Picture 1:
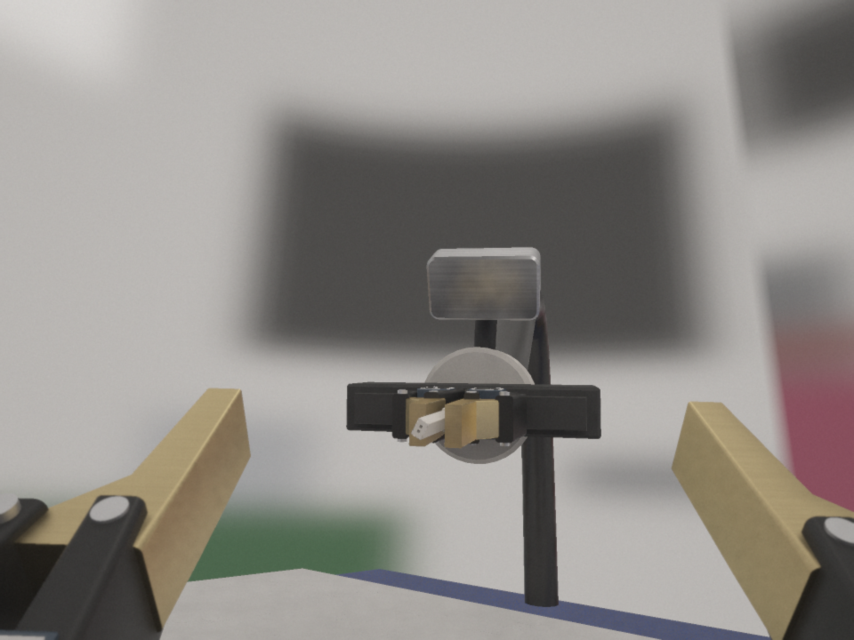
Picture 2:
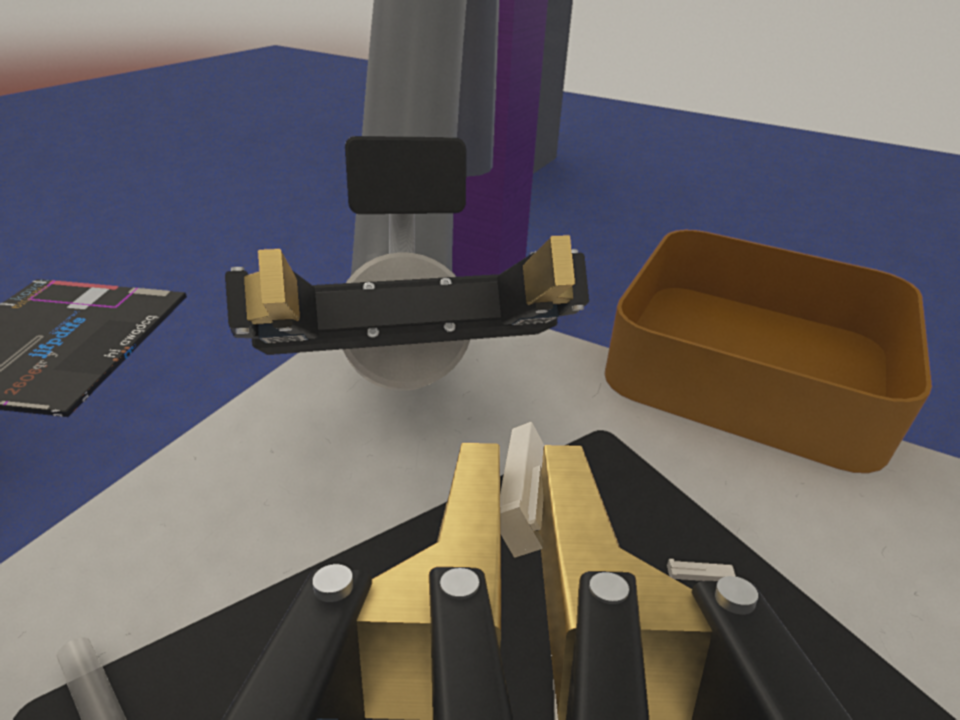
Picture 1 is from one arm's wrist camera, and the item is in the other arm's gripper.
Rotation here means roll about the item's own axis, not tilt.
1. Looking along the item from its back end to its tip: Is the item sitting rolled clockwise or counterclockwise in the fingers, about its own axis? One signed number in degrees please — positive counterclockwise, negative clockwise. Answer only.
28.5
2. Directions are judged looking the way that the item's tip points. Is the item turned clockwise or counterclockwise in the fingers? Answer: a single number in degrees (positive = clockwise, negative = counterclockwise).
-28.5
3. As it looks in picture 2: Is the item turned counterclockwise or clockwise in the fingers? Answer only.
counterclockwise
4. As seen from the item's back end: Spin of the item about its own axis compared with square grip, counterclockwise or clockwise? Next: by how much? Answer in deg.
counterclockwise, 28.5 degrees
